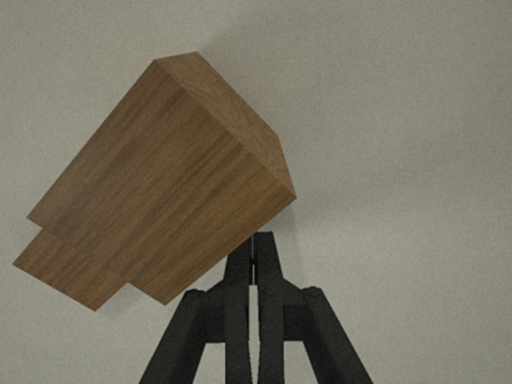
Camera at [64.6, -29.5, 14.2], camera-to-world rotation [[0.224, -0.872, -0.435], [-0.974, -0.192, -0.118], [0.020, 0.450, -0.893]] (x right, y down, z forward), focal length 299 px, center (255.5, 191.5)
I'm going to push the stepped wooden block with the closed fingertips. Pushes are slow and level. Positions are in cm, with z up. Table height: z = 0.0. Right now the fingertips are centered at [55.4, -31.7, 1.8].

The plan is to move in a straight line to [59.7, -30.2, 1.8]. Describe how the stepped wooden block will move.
It slides, and turns counterclockwise by about 20° (seen from above).

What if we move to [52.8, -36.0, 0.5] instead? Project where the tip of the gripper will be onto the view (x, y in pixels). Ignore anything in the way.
[312, 280]
